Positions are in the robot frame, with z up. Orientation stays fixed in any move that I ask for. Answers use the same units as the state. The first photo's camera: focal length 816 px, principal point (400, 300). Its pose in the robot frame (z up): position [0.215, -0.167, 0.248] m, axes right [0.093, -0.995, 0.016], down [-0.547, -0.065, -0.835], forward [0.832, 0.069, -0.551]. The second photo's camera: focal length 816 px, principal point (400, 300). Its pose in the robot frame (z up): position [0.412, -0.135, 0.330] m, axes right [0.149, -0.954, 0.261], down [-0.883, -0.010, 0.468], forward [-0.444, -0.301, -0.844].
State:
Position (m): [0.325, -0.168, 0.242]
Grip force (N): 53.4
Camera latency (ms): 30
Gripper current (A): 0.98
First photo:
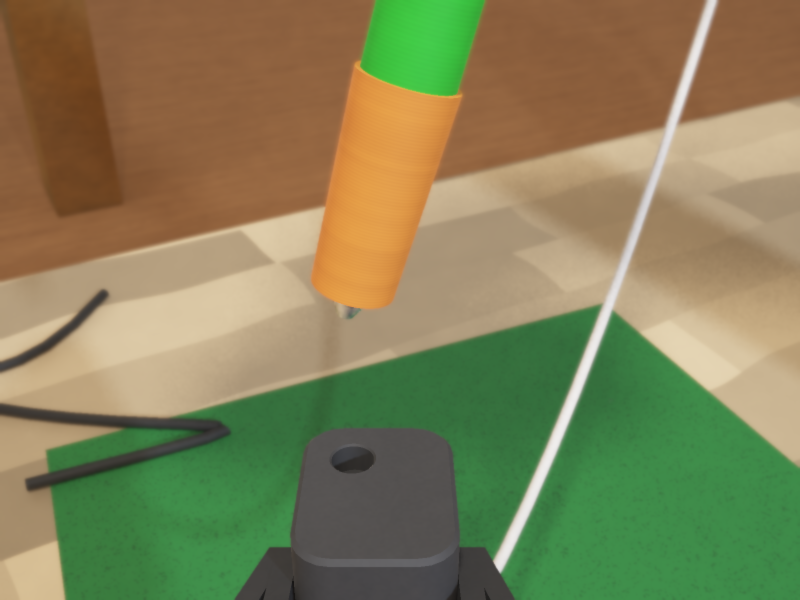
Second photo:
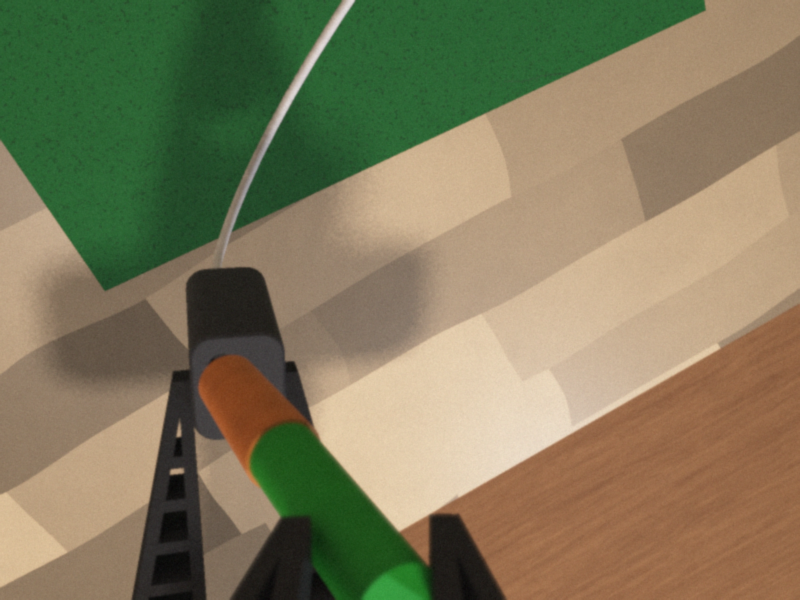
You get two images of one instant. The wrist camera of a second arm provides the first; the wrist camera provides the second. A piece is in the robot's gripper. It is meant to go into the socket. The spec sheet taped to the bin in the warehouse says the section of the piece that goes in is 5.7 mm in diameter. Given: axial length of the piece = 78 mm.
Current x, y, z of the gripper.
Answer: [0.325, -0.168, 0.242]
